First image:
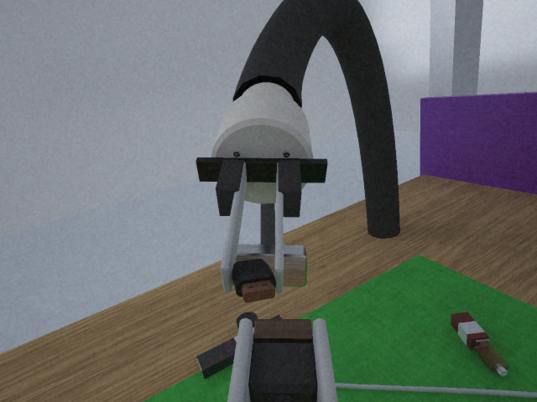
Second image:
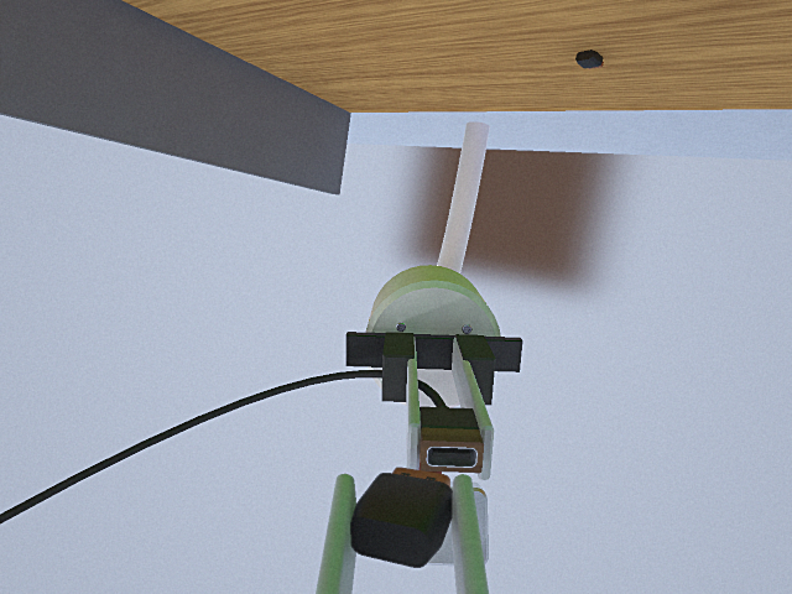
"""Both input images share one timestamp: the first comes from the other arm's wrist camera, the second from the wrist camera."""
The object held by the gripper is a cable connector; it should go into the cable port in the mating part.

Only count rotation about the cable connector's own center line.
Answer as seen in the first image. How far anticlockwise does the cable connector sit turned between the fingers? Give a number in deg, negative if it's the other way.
1

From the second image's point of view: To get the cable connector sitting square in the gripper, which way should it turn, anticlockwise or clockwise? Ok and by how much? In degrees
anticlockwise, 1 degree
